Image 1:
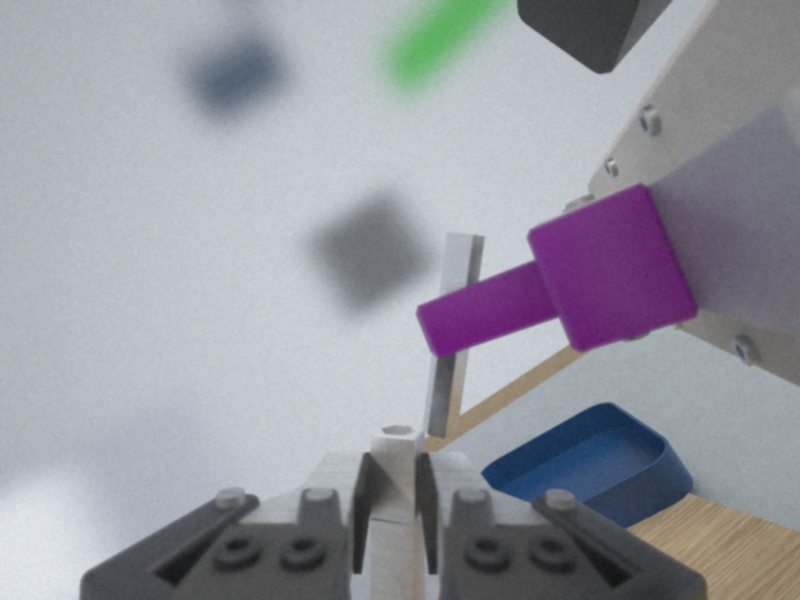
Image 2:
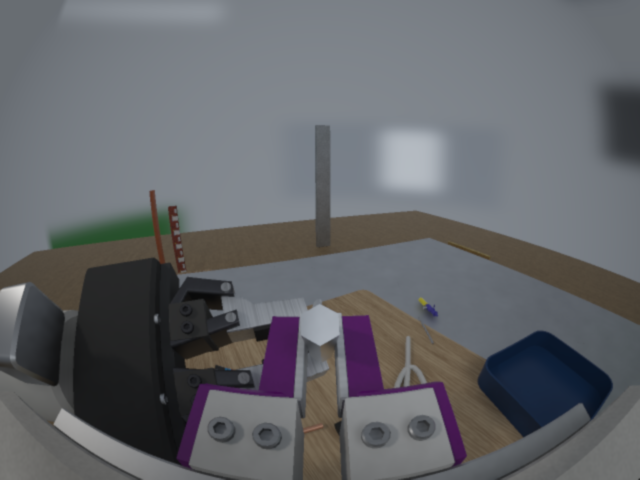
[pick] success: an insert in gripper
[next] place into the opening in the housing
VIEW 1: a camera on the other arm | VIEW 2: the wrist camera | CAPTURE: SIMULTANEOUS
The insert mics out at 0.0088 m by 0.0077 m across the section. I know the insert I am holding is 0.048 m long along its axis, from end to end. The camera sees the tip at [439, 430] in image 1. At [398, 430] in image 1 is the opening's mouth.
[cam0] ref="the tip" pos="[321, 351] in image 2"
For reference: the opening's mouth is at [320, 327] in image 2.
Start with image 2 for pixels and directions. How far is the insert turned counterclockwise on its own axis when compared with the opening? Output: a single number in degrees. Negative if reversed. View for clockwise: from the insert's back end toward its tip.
-2
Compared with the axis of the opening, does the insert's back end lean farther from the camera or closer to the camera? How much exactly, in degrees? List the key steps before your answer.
Tip at [321, 351]
30 mm back along its center line: [320, 339]
If it were straight, that would be at [334, 322]
The difference has a component of 19.1 px closer to the camera
At about 3.32 px/mm, that's 19.1 / 3.32 = 5.8 mm
Its back end leans asin(5.8 / 30) = 11° that way, so its tip points farther from the camera
=> Closer, 11 degrees
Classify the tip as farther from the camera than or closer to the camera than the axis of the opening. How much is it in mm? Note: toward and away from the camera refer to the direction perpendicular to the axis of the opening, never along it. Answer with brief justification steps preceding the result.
Image 2: tip at [321, 351], opening at [320, 327]
Image 1: tip at [439, 430], opening at [398, 430]
Let g be the gap along the axis, d the offset away from image 2's camera, and s the offset to the right in image 2
s ≈ 3.7 mm
In image 2 it looks -9.2 mm out along the axis: 0.38 g + 0.92 d - 0.04 s = -9.2
In image 1 it looks -0.1 mm out along the axis: 0.96 g + 0.18 d + 0.22 s = -0.1
Solving: g = 1.0 mm, d = -10.2 mm
=> Closer, 10.2 mm
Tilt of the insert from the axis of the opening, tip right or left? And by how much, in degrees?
Right, 4 degrees
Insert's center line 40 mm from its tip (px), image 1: [461, 270]
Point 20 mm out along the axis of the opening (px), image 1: [398, 351]
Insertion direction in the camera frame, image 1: [0.00, 1.00, -0.03]
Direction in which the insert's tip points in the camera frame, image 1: [-0.11, 0.98, 0.14]
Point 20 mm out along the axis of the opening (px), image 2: [327, 305]
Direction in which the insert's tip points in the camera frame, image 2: [0.02, 0.56, 0.83]
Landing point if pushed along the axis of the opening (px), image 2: [321, 352]
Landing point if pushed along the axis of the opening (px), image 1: [439, 434]
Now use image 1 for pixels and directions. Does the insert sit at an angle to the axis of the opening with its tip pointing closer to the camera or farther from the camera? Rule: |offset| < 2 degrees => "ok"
Farther
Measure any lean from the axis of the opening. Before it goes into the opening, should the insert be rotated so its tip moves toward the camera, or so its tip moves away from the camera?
It should be rotated so its tip moves toward the camera.
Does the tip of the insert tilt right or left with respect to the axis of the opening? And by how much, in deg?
Left, 7 degrees
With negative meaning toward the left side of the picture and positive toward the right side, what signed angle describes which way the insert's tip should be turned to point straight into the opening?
+7°
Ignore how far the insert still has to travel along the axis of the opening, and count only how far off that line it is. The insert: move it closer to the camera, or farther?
Farther
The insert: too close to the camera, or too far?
Too close
